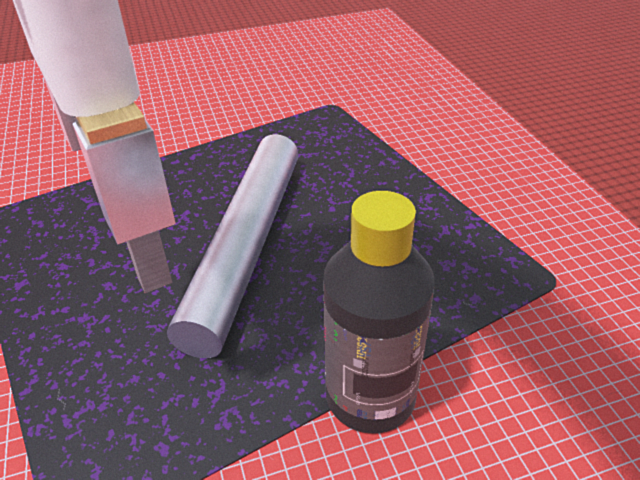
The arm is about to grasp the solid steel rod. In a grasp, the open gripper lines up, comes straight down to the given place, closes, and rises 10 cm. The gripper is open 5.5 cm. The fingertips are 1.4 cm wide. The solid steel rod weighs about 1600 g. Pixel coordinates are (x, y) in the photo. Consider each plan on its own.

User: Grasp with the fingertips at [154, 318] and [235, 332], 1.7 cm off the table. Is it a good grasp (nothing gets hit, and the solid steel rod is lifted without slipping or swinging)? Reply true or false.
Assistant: false

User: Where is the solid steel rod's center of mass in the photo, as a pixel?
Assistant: [243, 229]

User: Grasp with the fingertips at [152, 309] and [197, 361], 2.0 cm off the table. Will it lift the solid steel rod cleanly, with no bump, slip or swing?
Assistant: No
